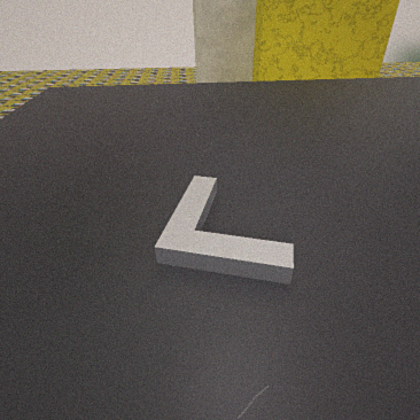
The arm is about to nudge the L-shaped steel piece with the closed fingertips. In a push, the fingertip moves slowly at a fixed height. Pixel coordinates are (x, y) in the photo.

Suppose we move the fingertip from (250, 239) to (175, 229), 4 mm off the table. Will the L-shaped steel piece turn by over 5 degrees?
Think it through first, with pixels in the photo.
In the photo, it goes mostly left.
The center of mass is at (209, 230).
The push's line passes through the center of mass.
Pushing left, through the center of mass, slides it with almost no turn.
Answer: No
